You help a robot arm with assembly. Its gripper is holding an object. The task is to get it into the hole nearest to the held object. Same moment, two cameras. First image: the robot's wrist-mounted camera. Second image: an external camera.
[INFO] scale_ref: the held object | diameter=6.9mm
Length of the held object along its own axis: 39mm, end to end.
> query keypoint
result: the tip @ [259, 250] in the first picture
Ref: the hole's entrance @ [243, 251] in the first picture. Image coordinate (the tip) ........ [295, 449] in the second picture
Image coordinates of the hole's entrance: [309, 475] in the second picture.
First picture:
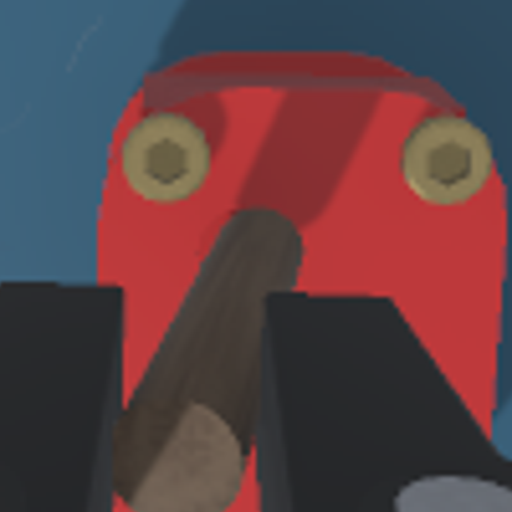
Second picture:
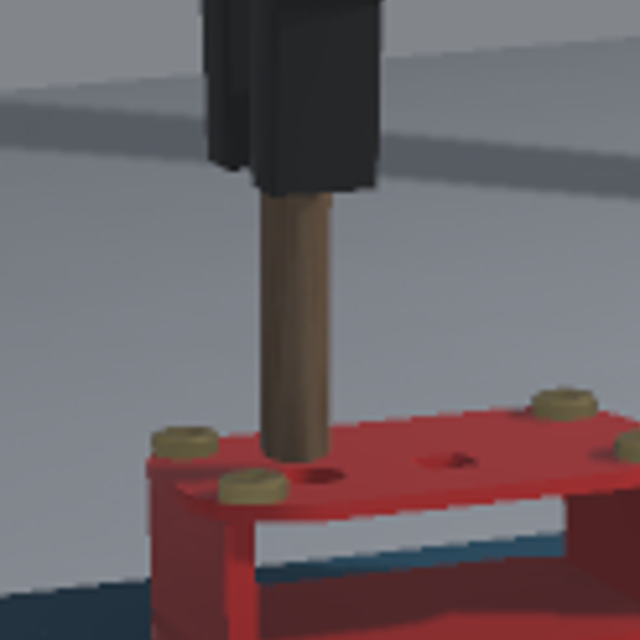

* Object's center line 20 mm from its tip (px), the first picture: [225, 335]

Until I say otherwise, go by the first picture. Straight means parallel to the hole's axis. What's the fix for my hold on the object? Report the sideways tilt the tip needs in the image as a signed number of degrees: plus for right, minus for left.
-10°

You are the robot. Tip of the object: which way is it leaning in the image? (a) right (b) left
a

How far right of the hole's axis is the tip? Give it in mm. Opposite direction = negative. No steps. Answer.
1
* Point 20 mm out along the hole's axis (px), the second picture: [305, 278]
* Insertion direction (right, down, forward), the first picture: [0.01, -0.24, 0.97]
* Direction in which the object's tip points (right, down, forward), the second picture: [-0.01, 0.97, 0.25]
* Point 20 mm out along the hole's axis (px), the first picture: [261, 348]
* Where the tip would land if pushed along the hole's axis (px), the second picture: [296, 474]

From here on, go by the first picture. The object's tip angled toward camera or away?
away

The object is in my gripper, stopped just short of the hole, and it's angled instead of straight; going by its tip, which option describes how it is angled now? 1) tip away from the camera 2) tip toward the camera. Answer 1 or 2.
1
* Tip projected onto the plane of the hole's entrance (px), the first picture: [257, 240]
